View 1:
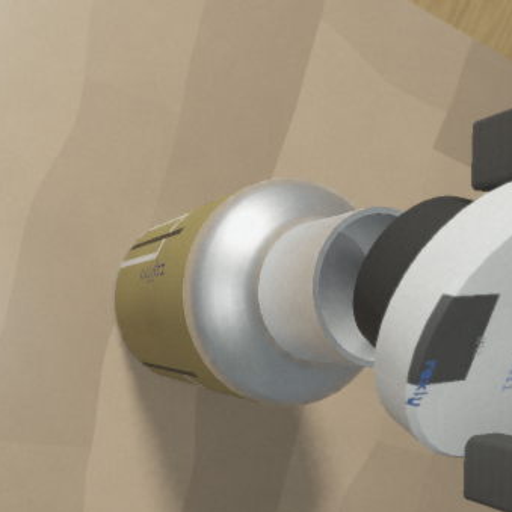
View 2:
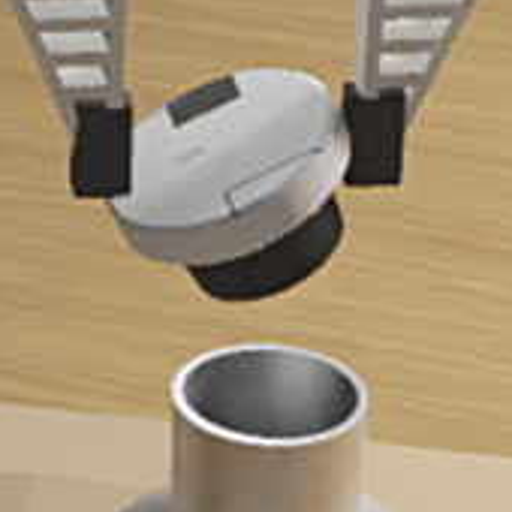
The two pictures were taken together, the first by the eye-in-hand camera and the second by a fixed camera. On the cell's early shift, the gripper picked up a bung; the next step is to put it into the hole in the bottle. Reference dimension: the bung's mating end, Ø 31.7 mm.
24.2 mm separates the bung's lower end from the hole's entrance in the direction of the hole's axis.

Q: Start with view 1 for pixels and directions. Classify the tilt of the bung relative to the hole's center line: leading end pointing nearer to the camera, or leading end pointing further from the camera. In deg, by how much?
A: 2.7° nearer
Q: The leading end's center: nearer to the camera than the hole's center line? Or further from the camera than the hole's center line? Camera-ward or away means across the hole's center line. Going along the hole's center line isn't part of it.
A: Nearer
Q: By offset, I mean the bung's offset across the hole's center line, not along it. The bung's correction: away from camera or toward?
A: Away from the camera.
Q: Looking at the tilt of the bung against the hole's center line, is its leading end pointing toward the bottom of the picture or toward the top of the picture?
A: Up
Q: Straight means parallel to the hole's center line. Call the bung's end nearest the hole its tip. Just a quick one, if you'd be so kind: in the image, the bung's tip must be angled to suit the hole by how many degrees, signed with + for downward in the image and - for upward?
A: +26.2°
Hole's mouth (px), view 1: [382, 287]
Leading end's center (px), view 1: [422, 277]
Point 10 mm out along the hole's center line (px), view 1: [413, 285]
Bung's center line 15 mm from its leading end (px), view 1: [486, 313]
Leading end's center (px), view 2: [268, 247]
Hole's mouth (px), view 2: [270, 393]
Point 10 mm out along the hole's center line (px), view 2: [272, 344]
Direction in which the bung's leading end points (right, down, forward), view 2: [0.45, 0.79, 0.42]
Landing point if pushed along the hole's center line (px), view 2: [263, 364]
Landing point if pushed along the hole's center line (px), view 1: [342, 283]
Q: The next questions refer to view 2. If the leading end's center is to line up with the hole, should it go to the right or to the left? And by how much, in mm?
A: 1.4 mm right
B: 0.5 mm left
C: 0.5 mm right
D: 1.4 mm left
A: A
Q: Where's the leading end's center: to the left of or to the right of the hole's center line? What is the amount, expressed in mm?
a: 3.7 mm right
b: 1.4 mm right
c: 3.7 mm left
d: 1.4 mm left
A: d
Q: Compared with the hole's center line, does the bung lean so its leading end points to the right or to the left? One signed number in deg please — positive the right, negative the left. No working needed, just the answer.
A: 24.4
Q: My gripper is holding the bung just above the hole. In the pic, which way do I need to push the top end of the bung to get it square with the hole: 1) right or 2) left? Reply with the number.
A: 1
